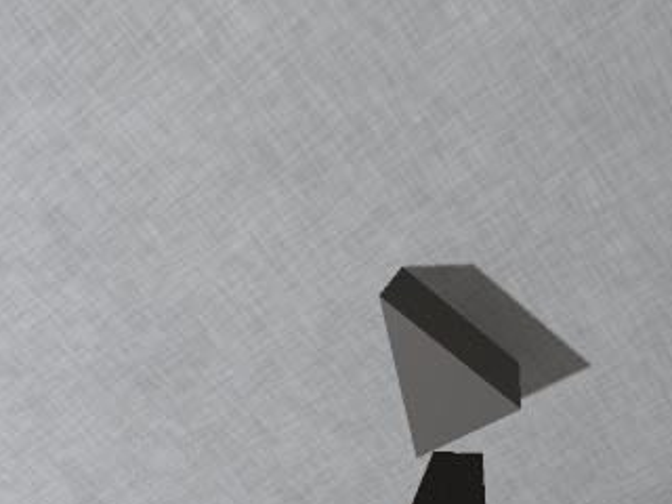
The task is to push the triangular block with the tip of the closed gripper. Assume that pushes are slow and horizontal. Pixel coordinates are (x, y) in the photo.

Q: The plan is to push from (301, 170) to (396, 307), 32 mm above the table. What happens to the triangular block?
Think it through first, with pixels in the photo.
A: In the photo, it goes mostly down.
The center of mass is at (446, 367). Projected to the push's height, it's at (443, 377).
The push's line passes through the center of mass.
Pushing down, through the center of mass, slides it with almost no turn.
Answer: It slides along with almost no turn.
